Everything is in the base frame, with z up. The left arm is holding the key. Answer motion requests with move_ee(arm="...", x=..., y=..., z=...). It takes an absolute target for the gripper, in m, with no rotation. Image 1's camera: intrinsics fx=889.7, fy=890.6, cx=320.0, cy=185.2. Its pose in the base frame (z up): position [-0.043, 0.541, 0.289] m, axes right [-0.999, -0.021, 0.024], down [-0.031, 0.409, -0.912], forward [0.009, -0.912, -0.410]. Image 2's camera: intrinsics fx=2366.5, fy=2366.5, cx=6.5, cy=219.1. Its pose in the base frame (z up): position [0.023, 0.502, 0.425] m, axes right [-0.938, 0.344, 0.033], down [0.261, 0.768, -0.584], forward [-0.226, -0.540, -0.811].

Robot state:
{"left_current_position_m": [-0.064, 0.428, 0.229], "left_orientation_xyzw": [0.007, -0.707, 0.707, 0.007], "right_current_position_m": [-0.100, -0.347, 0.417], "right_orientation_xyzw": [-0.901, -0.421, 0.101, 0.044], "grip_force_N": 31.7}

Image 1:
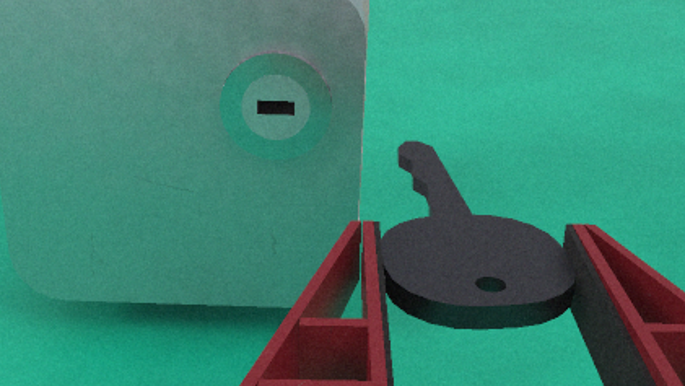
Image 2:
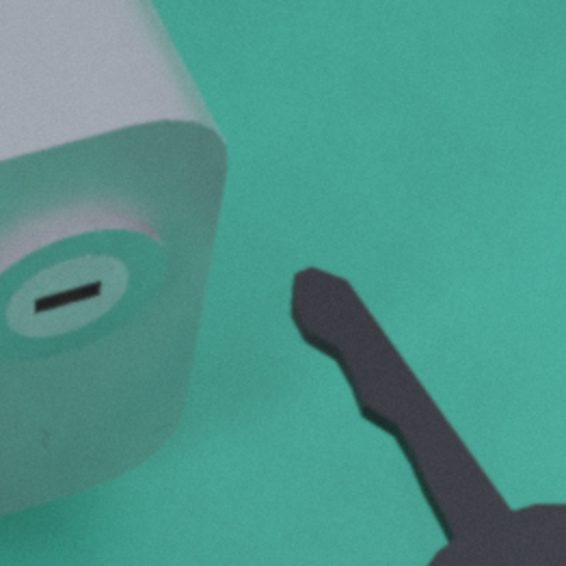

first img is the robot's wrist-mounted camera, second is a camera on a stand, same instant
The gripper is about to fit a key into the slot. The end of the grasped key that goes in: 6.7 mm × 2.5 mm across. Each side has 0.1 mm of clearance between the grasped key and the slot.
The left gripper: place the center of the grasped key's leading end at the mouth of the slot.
move_ee(arm="left", x=-0.039, y=0.427, z=0.235)

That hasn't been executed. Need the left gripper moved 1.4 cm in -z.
move_ee(arm="left", x=-0.064, y=0.428, z=0.215)

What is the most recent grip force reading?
31.7 N
